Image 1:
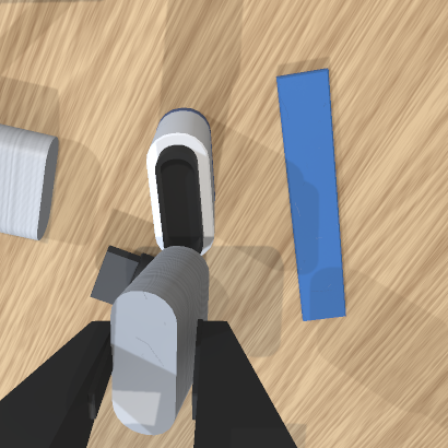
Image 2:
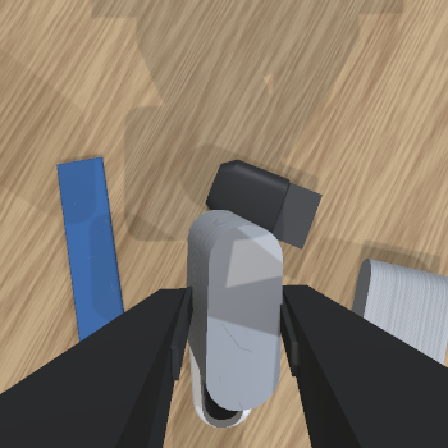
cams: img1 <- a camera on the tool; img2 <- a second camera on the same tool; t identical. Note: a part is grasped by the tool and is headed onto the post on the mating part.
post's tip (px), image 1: (179, 209)
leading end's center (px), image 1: (180, 309)
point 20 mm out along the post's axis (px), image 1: (175, 234)
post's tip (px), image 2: (219, 364)
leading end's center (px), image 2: (216, 281)
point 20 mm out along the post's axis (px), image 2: (218, 387)
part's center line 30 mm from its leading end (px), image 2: (240, 312)
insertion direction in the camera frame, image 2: [-0.02, 0.12, 0.99]
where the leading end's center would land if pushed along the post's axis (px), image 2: (217, 274)
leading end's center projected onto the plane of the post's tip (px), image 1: (183, 285)
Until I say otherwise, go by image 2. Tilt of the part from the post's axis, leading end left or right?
left
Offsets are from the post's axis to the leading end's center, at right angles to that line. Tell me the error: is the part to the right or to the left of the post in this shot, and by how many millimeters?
To the left, 0.9 millimeters
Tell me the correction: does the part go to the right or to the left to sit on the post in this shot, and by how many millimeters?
To the right, 0.9 millimeters
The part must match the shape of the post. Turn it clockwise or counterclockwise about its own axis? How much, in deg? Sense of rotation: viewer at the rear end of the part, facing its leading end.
counterclockwise, 5.4°
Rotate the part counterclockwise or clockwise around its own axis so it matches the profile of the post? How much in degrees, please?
counterclockwise, 5.4°
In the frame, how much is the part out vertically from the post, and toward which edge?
29.1 mm, toward the top edge
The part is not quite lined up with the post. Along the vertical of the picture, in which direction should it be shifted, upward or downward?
Downward
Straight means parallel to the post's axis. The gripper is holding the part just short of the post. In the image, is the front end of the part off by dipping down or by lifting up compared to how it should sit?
up
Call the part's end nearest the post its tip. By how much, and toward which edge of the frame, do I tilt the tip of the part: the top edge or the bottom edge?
5.5° toward the bottom edge
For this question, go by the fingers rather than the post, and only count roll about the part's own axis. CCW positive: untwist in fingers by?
+2.9°
